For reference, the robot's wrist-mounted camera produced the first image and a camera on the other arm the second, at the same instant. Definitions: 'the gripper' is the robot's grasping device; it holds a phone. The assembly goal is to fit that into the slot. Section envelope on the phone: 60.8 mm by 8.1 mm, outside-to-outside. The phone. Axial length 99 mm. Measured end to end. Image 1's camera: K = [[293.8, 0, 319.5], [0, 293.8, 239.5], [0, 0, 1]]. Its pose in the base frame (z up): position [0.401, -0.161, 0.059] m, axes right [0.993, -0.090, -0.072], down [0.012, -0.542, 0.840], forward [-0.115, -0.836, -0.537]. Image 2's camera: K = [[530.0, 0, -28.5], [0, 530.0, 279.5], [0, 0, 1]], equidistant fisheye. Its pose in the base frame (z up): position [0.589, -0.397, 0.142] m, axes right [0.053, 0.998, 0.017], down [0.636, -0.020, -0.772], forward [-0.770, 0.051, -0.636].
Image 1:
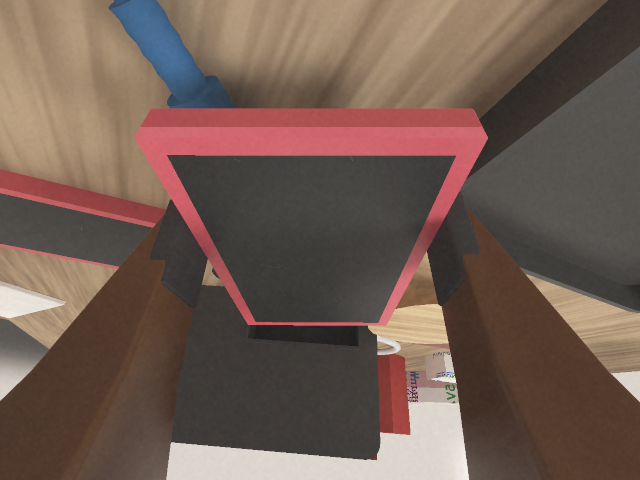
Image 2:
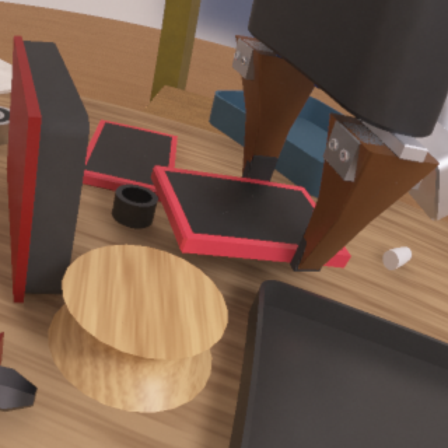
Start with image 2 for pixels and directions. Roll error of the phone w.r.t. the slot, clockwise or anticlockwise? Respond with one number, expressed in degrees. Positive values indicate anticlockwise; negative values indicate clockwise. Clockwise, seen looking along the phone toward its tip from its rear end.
4

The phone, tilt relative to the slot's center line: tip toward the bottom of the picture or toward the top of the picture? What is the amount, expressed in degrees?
2° up

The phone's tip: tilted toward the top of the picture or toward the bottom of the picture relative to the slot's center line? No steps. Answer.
up

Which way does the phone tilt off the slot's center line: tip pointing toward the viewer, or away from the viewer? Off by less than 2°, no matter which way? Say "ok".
ok

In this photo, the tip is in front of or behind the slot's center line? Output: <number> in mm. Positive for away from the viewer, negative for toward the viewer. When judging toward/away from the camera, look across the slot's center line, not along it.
-12

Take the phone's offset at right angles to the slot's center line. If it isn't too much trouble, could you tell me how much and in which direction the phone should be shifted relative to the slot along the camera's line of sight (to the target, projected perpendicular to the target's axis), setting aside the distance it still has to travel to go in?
12 mm away from the camera
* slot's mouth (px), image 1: x=303, y=330
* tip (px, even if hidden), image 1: x=317, y=317
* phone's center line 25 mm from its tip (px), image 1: x=316, y=294
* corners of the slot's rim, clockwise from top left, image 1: x=252, y=316, x=358, y=323, x=358, y=346, x=247, y=338
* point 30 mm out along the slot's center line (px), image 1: x=300, y=314
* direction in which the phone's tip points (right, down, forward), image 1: [0.00, 0.57, 0.82]
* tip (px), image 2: x=165, y=205
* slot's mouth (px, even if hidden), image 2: x=62, y=201
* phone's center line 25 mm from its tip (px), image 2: x=211, y=210
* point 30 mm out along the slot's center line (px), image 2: x=121, y=204
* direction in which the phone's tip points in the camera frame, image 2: [-1.00, -0.06, -0.01]
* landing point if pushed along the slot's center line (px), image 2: x=66, y=199
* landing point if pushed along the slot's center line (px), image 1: x=318, y=343

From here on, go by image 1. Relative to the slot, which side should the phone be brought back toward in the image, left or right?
Left
